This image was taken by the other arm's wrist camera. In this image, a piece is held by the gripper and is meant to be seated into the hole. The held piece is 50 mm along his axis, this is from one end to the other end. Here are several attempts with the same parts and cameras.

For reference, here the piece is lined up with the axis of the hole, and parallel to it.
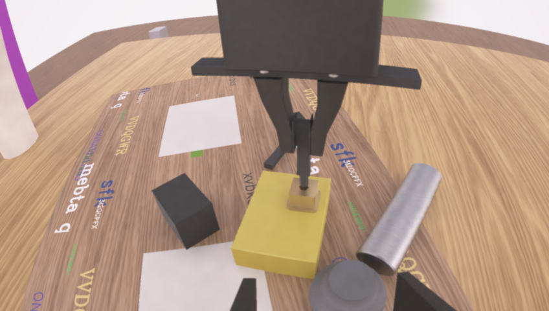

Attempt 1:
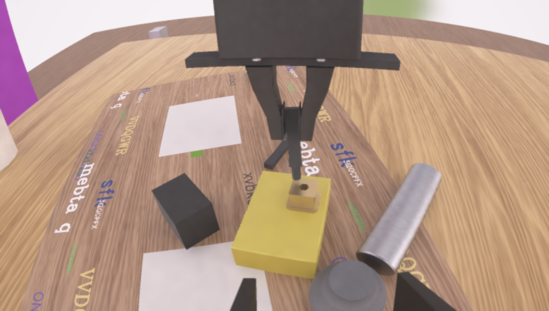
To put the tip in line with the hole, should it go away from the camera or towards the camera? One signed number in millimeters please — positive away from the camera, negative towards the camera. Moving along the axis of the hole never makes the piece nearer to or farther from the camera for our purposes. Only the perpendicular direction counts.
-4.6
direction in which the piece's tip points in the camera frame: [0.08, 0.91, 0.40]
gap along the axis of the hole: 3.6 mm

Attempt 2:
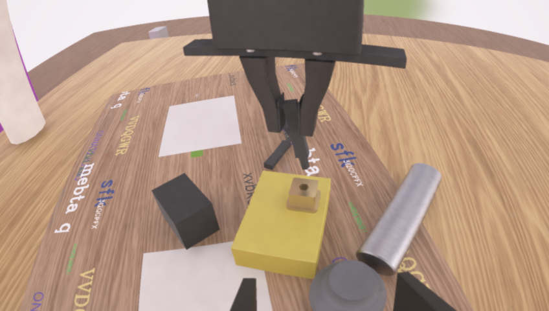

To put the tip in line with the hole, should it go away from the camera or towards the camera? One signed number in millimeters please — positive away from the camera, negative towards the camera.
-6.9
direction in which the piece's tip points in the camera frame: [0.23, 0.79, 0.57]
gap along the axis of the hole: 11.8 mm

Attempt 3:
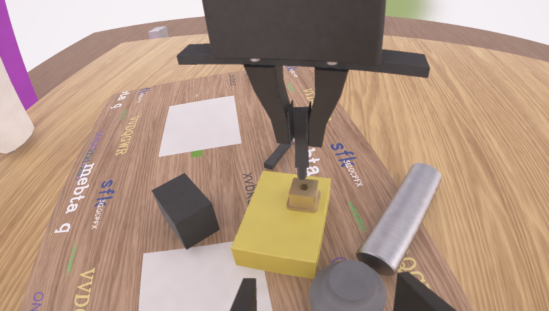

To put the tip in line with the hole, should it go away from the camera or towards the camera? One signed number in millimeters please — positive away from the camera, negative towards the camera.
5.6
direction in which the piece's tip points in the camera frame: [0.06, 0.77, 0.64]
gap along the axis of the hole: 14.4 mm

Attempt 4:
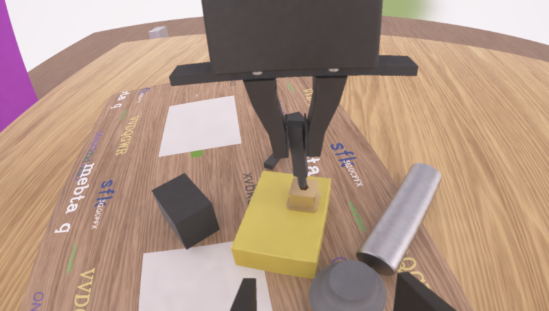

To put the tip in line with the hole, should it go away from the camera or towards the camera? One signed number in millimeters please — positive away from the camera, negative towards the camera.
6.0
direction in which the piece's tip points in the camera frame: [0.13, 0.71, 0.69]
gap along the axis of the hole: 8.1 mm

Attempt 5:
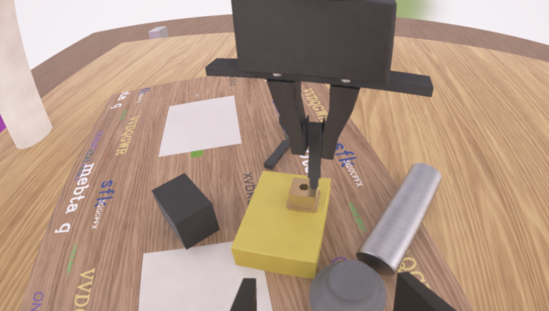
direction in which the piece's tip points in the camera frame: [0.05, 0.78, 0.62]
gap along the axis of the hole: 0.2 mm

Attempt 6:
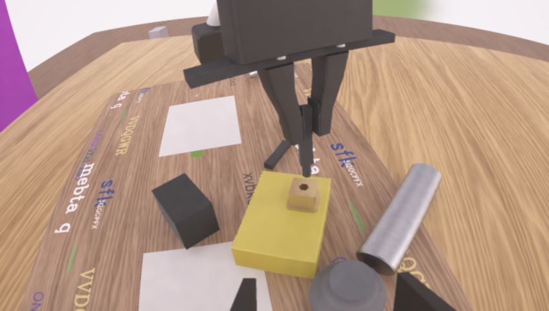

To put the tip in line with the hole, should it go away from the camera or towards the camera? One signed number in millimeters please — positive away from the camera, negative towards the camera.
0.1
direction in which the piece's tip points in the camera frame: [0.09, 0.81, 0.57]
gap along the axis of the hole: 10.9 mm

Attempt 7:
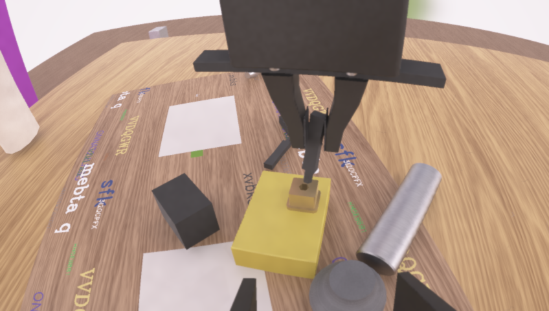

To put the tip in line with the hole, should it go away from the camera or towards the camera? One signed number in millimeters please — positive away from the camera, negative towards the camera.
5.2
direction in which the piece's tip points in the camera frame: [-0.08, 0.77, 0.63]
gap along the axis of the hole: 10.8 mm
